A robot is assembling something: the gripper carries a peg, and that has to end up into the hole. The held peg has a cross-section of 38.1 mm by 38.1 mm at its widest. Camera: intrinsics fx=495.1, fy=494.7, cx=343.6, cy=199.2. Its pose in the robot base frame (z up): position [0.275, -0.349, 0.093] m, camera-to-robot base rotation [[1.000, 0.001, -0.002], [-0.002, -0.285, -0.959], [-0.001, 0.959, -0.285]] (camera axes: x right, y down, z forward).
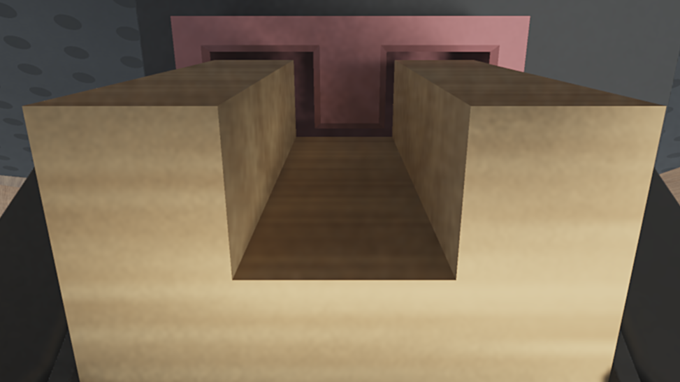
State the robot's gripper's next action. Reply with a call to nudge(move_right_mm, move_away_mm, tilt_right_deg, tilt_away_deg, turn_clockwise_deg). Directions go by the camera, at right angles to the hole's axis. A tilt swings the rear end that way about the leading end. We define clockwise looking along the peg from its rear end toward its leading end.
nudge(0.9, 0.9, 0, 0, 0)

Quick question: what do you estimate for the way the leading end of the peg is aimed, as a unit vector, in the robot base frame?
[0.00, -0.81, -0.58]

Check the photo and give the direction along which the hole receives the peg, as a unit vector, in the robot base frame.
[0.00, -0.82, -0.58]

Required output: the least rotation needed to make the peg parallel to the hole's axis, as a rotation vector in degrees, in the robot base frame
[0, 0, 0]

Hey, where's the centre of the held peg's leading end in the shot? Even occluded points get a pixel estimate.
x=344, y=182

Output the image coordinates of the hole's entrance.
x=349, y=187

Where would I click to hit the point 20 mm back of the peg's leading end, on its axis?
x=344, y=230

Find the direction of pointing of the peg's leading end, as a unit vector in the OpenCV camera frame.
[0.00, -0.33, 0.95]

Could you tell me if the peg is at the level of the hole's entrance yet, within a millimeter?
Yes

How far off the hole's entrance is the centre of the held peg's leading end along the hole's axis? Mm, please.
0.3 mm

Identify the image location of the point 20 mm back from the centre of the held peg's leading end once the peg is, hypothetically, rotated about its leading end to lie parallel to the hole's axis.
x=343, y=230

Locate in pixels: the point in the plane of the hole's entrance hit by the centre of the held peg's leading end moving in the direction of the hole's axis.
x=344, y=182
